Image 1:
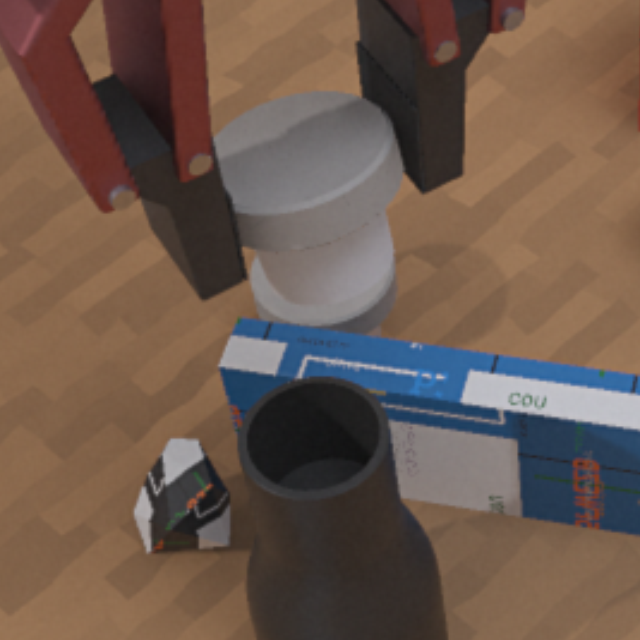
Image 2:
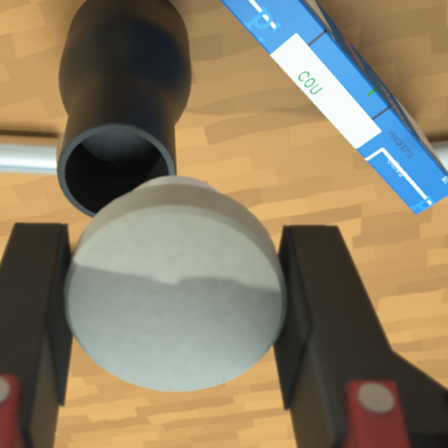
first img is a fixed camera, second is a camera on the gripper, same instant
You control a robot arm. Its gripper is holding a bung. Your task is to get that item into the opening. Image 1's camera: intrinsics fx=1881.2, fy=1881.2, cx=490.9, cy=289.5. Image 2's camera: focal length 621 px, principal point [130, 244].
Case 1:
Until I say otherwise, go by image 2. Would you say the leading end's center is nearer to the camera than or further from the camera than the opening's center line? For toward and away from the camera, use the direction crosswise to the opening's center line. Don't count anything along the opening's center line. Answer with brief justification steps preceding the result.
Image 2: leading end at [175, 232], opening at [116, 176]
Image 1: leading end at [330, 262], opening at [313, 435]
Let g be the gap along the axis, d the offset away from image 2's camera, and s the offset to the right in image 2
s ≈ 14.8 mm
In image 2 it looks 11.0 mm out along the axis: 0.56 g + 0.82 d - 0.06 s = 11.0
In image 1 it looks 34.4 mm out along the axis: 0.6 g - 0.76 d + 0.25 s = 34.4
Solving: g = 37.3 mm, d = -11.0 mm
Final answer: Nearer
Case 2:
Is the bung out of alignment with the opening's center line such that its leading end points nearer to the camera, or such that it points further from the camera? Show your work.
Leading end at [175, 232]
30 mm back along its center line: [173, 308]
If it were straight, that would be at [178, 335]
The difference has a component of 23.3 px nearer to the camera
At about 3.75 px/mm, that's 23.3 / 3.75 = 6.2 mm
Its tail end leans asin(6.2 / 30) = 12° that way, so its leading end points further from the camera
Final answer: Further
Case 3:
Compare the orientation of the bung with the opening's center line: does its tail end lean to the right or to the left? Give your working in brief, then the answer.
Leading end at [175, 232]
30 mm back along its center line: [173, 308]
If it were straight, that would be at [178, 335]
The difference has a component of 6.9 px to the left
At about 5.5 px/mm, that's 6.9 / 5.5 = 1.3 mm
Its tail end leans asin(1.3 / 30) = 2° that way, so its leading end points to the right
Final answer: Left
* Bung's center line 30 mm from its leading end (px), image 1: [293, 147]
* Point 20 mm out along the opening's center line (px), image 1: [302, 378]
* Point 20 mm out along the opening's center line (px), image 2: [113, 221]
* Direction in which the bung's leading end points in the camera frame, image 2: [0.07, -0.47, 0.88]
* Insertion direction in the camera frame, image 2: [0.03, -0.65, 0.76]
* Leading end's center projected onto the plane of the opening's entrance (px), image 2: [171, 144]
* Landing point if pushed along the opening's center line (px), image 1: [349, 372]
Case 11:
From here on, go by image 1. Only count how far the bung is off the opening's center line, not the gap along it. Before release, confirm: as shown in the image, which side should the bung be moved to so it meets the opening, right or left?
Left
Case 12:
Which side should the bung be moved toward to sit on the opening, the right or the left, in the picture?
left
